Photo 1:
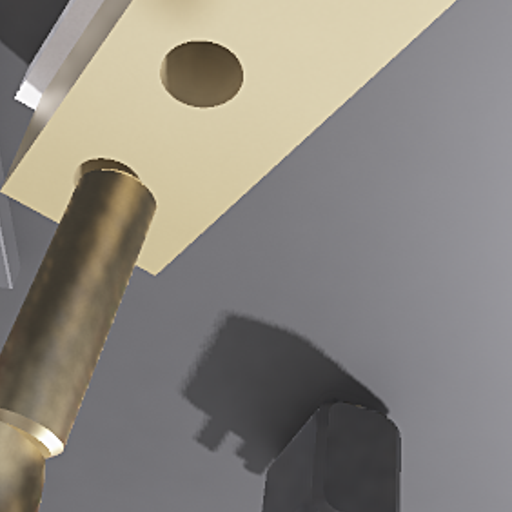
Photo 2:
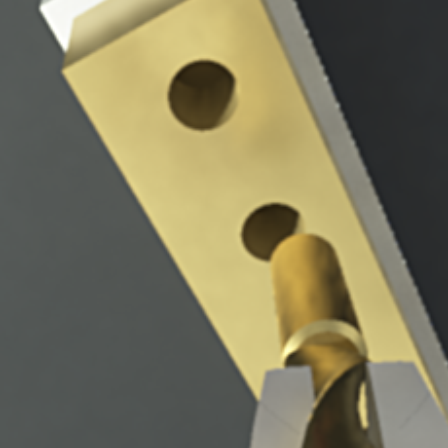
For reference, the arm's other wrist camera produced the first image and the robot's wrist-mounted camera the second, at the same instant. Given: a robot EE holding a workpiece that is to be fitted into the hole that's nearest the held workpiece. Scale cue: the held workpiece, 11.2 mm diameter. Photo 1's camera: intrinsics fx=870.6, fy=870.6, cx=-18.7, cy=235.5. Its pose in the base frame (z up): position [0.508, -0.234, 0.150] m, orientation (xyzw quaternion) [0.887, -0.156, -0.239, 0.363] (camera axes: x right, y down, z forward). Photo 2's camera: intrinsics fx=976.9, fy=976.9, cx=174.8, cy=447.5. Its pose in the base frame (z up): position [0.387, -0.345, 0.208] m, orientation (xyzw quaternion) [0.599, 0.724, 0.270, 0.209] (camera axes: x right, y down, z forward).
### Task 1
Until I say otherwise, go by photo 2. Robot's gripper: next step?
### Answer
Swing the workpiece's tail end 10 degrees farther from the camera, pivoting on its leading end. Move the workpiece 4.0 mm left and 6.3 mm farther from the camera. Then push it straight in.
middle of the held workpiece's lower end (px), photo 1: (119, 190)
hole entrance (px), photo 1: (201, 75)
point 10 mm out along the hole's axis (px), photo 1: (190, 117)
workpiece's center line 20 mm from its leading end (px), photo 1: (68, 311)
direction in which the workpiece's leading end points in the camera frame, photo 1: [0.39, -0.78, 0.48]
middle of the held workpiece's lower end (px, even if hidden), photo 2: (303, 264)
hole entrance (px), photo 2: (273, 232)
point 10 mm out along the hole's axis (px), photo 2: (278, 259)
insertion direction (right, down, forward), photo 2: [-0.02, -0.64, 0.77]
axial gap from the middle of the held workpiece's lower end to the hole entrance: 24.7 mm
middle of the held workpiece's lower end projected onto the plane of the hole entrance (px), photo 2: (287, 197)
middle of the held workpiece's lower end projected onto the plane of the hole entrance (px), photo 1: (153, 81)
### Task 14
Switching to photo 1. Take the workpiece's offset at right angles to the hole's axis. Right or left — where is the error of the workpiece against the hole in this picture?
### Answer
Left
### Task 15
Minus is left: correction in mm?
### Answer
6.7 mm
